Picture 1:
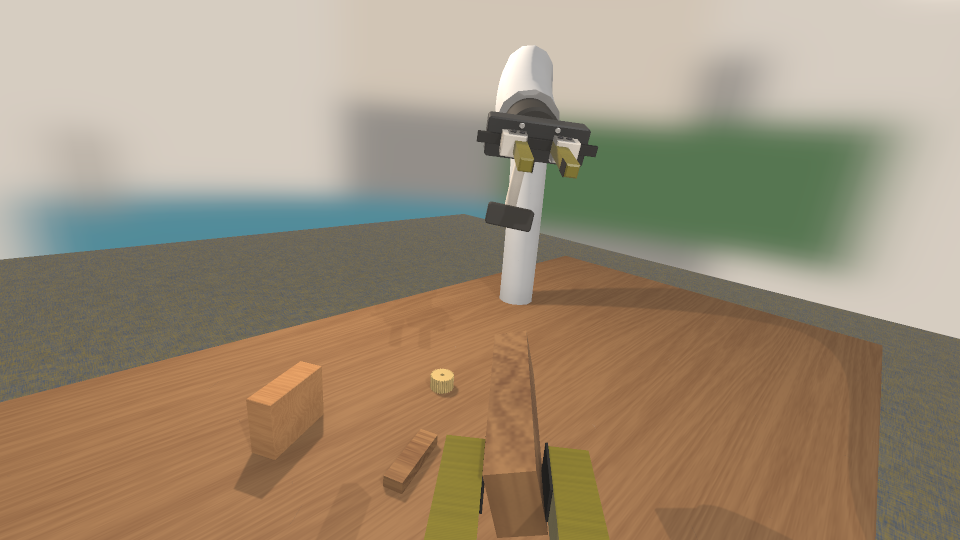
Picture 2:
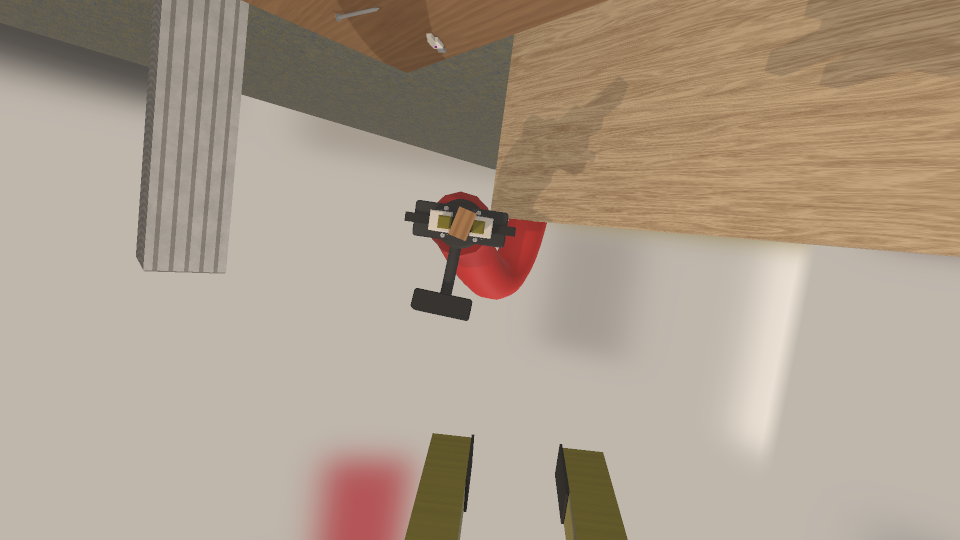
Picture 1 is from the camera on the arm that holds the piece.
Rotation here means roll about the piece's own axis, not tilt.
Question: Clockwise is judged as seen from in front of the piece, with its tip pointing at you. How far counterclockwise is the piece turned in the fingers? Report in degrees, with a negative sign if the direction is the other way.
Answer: -14
